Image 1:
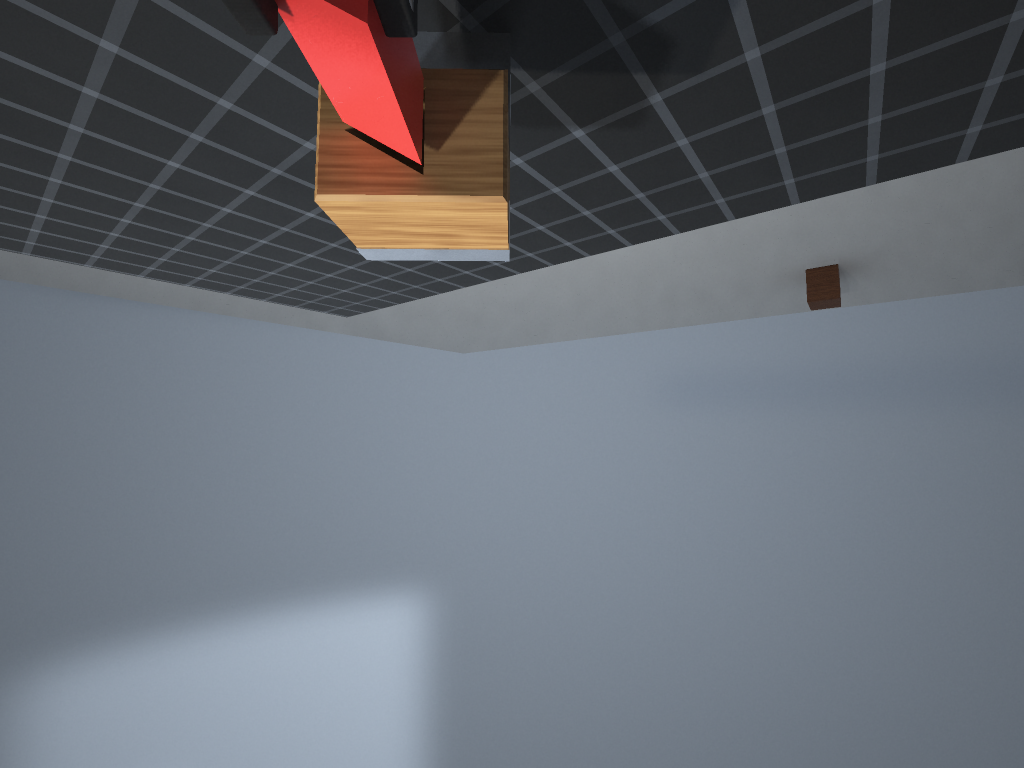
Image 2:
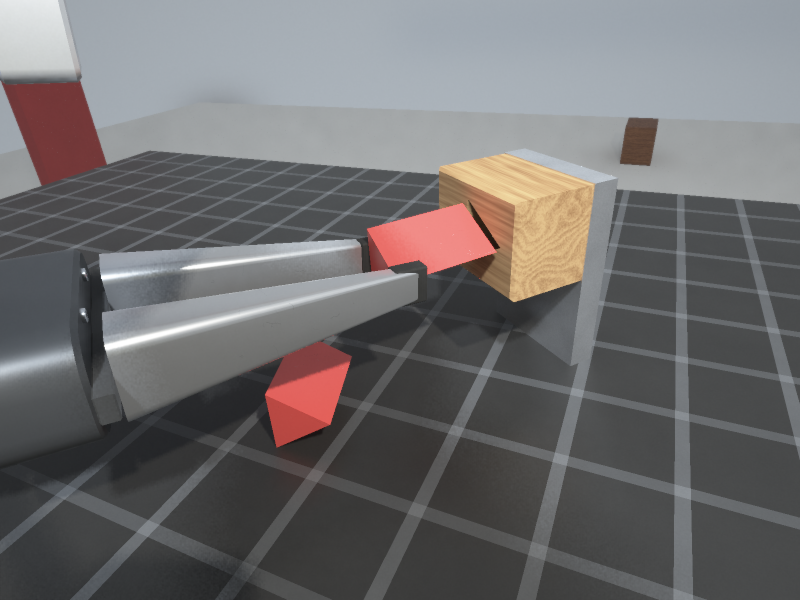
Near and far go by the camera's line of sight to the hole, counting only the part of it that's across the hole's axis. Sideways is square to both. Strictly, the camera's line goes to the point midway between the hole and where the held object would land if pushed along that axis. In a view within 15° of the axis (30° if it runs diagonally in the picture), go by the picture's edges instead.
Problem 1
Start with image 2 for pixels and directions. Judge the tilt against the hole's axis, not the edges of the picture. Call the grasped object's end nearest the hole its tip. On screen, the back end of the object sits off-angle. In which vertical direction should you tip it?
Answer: Up
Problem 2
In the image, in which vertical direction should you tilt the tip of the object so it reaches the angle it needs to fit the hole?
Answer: Down
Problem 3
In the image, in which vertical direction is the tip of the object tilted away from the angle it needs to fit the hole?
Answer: Up
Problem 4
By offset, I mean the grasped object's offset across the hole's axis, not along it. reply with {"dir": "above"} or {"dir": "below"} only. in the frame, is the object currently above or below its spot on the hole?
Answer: {"dir": "below"}
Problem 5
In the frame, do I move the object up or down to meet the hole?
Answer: up
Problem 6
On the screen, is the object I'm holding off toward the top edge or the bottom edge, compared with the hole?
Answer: bottom
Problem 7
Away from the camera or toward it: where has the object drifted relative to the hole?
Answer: Away from it
